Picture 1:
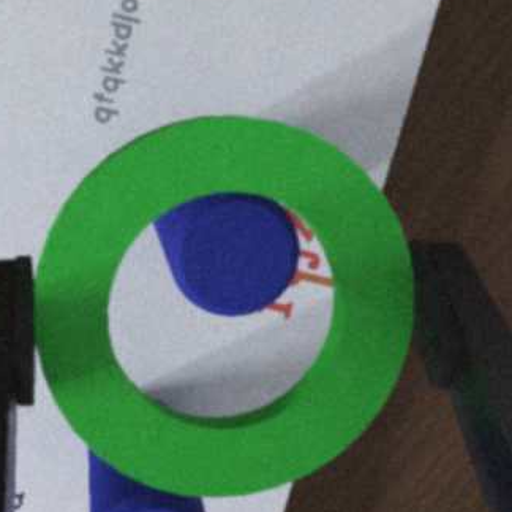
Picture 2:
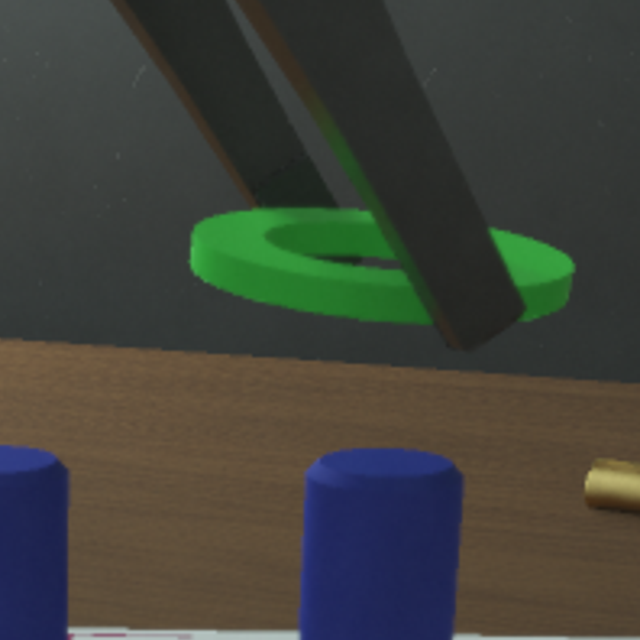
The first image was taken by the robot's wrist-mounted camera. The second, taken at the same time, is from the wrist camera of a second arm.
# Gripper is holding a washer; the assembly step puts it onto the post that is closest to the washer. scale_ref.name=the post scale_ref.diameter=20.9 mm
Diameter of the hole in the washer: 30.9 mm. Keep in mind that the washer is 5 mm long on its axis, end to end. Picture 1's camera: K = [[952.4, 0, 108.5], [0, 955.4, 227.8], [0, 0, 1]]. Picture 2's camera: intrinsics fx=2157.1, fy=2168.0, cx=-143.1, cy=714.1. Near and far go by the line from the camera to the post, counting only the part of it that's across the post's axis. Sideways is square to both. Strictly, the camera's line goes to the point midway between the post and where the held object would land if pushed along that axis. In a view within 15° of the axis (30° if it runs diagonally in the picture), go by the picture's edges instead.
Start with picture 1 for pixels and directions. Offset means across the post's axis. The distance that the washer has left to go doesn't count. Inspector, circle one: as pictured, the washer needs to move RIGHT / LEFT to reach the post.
Right
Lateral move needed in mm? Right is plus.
5.4 mm
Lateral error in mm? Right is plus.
-5.4 mm
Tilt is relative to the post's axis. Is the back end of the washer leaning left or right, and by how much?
Right, 6°
